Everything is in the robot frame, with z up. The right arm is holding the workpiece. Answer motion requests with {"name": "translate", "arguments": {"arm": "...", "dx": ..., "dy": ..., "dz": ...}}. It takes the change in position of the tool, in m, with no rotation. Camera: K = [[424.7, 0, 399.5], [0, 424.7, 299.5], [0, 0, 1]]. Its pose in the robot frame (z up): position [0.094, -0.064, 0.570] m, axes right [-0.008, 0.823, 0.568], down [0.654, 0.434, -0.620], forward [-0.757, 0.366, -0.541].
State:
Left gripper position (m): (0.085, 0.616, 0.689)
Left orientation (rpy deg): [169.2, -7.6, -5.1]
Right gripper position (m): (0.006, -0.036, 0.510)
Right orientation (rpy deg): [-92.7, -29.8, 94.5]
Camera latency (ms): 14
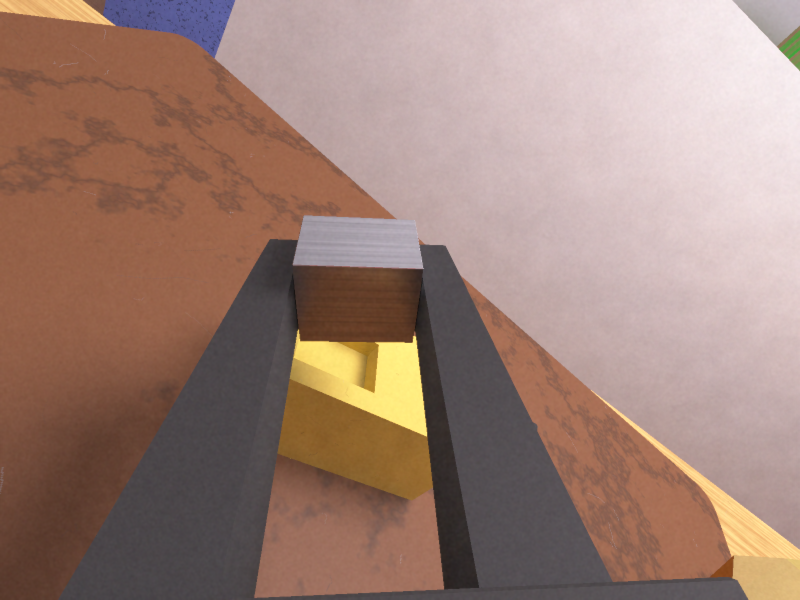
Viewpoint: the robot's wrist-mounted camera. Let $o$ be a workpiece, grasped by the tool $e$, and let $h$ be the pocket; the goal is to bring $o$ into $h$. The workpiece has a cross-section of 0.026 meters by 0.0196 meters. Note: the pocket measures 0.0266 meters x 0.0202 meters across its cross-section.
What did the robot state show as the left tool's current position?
(0.085, 0.616, 0.689)
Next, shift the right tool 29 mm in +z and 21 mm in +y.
{"name": "translate", "arguments": {"arm": "right", "dx": 0.000, "dy": 0.021, "dz": 0.029}}
